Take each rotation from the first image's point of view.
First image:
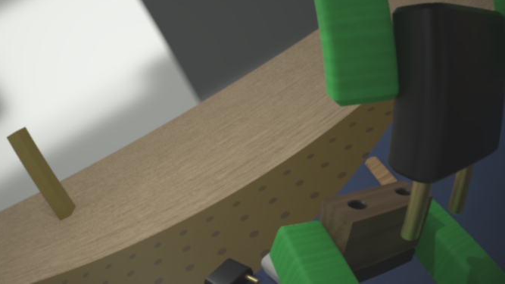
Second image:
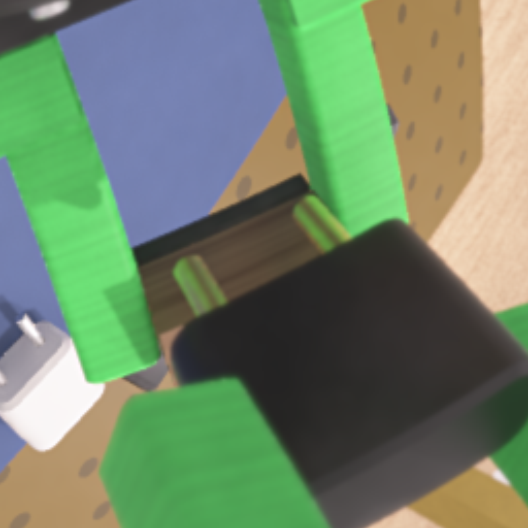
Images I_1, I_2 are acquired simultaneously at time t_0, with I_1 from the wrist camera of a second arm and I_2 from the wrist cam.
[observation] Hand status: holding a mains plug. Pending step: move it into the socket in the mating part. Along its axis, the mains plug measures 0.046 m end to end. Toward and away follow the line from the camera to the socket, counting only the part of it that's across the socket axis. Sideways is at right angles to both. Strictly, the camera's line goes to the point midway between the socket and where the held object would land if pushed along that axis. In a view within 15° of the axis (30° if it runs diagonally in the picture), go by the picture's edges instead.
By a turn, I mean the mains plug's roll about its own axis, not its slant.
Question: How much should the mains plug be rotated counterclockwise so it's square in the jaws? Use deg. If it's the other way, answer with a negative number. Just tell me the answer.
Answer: -26.5
